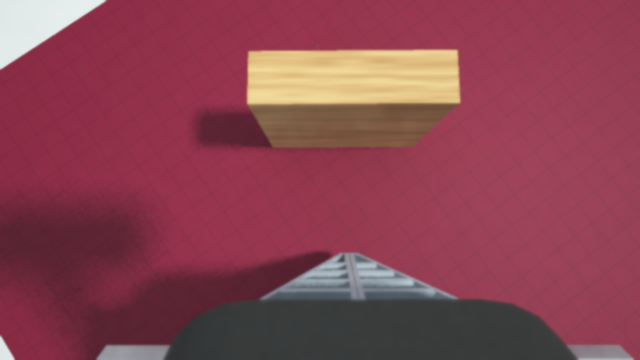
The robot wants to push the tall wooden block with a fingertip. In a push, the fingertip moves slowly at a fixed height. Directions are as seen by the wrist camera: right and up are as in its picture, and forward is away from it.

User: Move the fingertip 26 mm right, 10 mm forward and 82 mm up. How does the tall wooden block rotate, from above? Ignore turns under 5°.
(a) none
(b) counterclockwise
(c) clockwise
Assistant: b
